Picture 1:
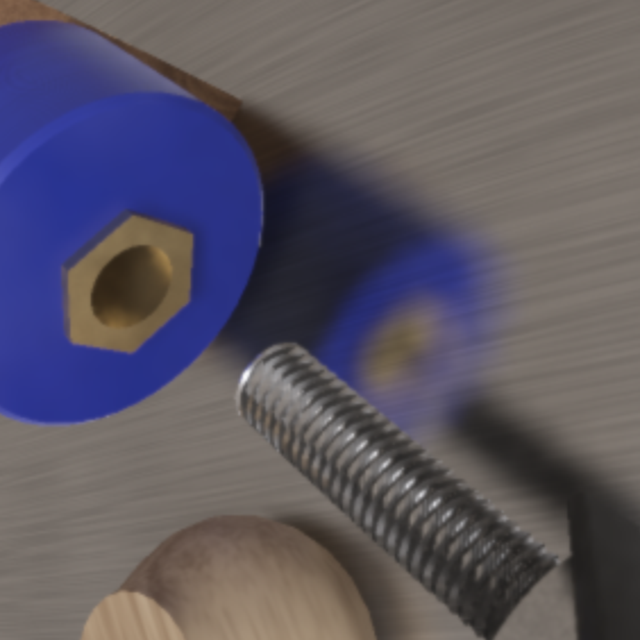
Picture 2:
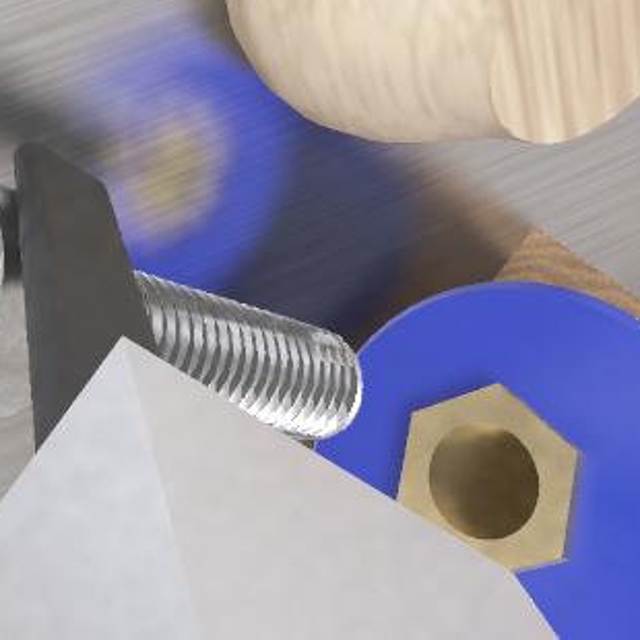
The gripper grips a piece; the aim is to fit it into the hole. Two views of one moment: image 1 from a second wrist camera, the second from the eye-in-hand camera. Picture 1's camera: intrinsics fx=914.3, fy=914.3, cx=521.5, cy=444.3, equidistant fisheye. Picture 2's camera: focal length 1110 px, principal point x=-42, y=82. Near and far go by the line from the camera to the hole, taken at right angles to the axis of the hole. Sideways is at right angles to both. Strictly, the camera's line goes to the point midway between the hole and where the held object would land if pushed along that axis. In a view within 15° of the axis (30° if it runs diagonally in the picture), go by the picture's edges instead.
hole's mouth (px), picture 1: x=131, y=287
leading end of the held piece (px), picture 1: x=271, y=381
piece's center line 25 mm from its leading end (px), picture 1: x=364, y=464
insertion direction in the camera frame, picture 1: [-0.73, -0.57, 0.38]
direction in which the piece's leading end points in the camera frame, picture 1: [-0.72, -0.54, 0.43]
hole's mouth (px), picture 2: x=481, y=480
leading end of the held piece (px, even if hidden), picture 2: x=315, y=384
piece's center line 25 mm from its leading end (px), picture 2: x=209, y=357
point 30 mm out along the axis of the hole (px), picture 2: x=371, y=445
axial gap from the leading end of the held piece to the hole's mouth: 29 mm
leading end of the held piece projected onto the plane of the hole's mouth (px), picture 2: x=420, y=421
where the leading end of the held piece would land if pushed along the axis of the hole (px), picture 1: x=182, y=299
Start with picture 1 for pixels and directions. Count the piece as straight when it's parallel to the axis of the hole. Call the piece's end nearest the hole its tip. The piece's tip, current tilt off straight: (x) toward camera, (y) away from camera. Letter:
y
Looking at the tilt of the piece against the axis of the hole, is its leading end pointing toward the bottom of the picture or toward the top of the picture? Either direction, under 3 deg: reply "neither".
neither
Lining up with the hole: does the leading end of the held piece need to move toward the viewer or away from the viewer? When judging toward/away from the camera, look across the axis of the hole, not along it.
toward
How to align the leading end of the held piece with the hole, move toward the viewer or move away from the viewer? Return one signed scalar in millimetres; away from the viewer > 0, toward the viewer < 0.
-12
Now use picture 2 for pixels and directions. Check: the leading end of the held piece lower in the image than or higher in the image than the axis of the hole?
higher
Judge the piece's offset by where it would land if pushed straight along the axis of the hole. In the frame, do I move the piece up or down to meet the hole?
down
